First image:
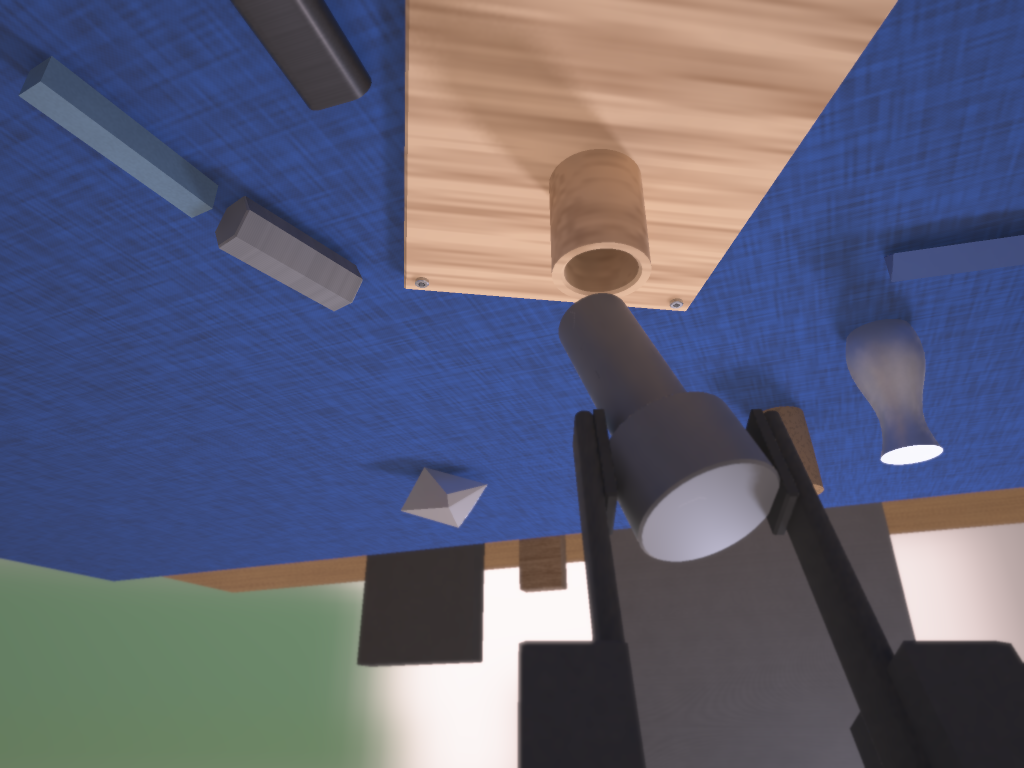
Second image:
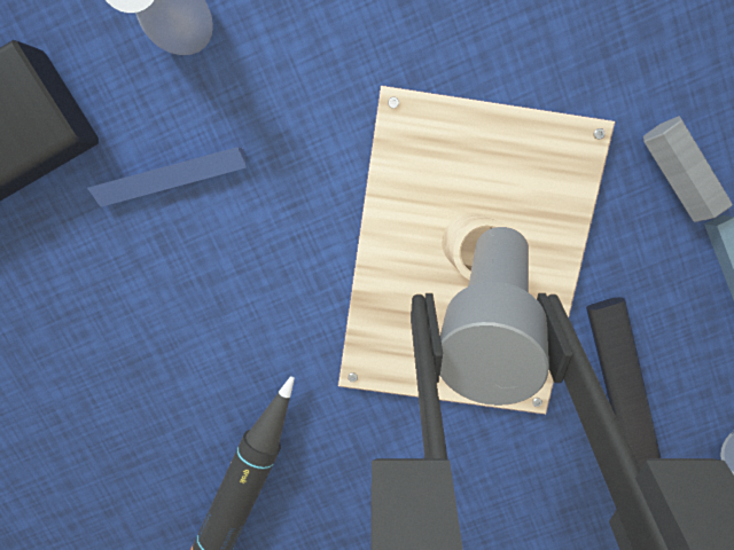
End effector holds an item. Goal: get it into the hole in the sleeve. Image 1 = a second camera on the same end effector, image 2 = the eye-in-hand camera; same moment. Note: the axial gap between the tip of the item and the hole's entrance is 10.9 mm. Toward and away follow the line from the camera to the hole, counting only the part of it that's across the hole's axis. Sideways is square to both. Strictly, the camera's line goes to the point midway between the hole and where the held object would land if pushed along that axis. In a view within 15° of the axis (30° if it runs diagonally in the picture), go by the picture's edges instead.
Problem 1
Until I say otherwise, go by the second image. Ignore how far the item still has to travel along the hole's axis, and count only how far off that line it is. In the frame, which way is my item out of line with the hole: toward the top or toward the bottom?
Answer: top
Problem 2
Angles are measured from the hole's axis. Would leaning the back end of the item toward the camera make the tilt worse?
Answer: Yes
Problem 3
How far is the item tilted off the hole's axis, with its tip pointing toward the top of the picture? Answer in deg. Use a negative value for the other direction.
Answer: 26.6
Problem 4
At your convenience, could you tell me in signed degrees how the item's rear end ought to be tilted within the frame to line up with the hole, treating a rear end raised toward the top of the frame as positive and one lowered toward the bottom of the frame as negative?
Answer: +26.6°
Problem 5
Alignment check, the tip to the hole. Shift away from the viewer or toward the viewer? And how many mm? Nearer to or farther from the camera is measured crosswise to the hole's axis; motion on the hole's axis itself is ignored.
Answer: Toward, 0.6 mm
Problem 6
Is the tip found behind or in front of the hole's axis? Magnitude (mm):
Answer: Behind, 0.6 mm
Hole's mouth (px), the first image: (601, 273)
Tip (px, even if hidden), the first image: (591, 321)
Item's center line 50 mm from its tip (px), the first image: (692, 484)
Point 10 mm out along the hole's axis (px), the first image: (603, 310)
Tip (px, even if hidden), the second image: (502, 247)
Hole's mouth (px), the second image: (486, 251)
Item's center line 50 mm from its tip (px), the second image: (492, 347)
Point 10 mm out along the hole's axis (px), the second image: (493, 256)
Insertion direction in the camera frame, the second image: [0.00, -0.20, 0.98]
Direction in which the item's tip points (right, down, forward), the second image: [0.27, -0.53, 0.80]
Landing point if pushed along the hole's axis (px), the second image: (493, 243)
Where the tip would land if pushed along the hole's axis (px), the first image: (589, 281)
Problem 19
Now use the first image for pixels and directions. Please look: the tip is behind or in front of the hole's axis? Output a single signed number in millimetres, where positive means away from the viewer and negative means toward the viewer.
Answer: 2.7
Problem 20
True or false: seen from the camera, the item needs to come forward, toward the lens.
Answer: True
